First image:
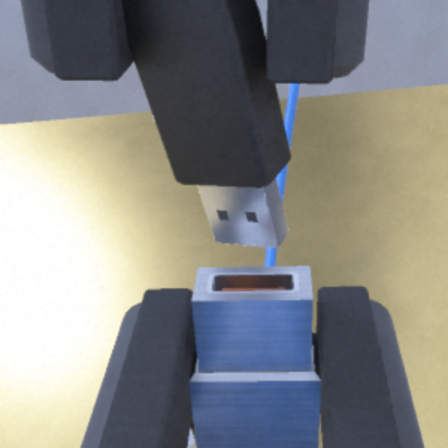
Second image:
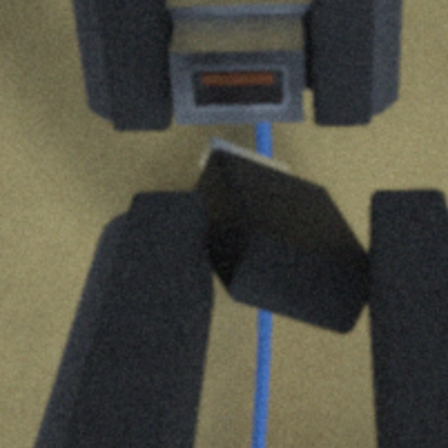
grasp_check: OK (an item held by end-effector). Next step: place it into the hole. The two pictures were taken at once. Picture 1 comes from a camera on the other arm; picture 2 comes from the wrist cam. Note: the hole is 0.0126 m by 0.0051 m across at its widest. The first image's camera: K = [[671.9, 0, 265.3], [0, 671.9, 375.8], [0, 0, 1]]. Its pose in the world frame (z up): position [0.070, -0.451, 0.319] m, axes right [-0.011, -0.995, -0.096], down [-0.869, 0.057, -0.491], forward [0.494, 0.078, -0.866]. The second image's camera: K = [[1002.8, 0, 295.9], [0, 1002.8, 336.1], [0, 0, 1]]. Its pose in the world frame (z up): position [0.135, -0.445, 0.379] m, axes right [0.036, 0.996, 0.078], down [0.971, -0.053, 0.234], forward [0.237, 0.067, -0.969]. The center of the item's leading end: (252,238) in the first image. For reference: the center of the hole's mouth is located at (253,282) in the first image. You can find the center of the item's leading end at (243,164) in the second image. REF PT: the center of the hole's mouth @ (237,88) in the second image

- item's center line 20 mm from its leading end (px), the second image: (270,219)
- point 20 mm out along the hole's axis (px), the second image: (232,154)
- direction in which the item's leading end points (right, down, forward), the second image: [-0.21, -0.49, 0.84]
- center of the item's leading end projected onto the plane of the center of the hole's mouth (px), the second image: (244,156)
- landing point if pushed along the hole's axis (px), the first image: (252,252)
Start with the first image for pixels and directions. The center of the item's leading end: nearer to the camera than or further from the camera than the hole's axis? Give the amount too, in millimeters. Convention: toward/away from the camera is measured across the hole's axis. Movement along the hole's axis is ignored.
further, 10.3 mm
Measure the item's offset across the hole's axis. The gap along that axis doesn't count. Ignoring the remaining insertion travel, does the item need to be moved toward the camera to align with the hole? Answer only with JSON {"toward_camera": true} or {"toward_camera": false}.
{"toward_camera": true}
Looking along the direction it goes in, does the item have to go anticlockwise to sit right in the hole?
Yes
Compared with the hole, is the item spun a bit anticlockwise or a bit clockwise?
clockwise
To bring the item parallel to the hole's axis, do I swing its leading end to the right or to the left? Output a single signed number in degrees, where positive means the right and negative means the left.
-12
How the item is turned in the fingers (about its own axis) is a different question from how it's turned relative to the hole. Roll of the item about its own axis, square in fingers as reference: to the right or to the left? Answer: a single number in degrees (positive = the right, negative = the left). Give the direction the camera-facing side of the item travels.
-26
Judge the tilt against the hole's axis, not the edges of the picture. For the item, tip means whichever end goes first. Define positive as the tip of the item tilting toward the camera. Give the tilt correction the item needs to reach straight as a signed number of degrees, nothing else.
6
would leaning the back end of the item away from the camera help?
yes
